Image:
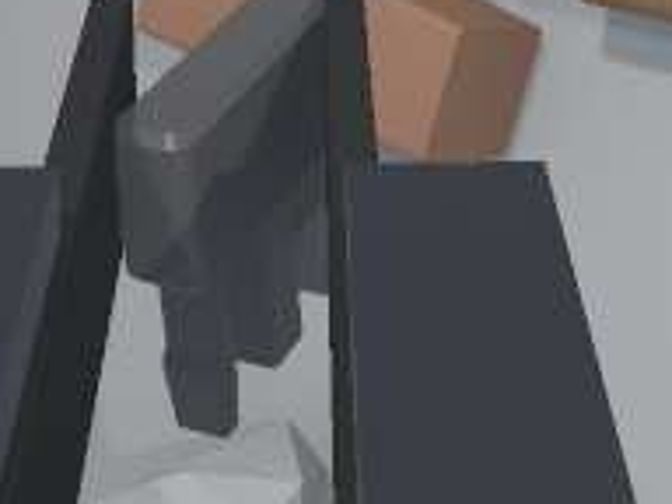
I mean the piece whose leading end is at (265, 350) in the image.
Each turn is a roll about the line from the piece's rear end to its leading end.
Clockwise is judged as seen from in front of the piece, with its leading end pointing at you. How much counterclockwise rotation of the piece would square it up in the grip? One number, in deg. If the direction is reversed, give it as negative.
-27
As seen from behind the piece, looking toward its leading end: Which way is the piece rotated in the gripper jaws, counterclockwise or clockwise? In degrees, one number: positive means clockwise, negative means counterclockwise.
27
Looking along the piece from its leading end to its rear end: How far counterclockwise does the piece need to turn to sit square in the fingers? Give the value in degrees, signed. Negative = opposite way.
-27
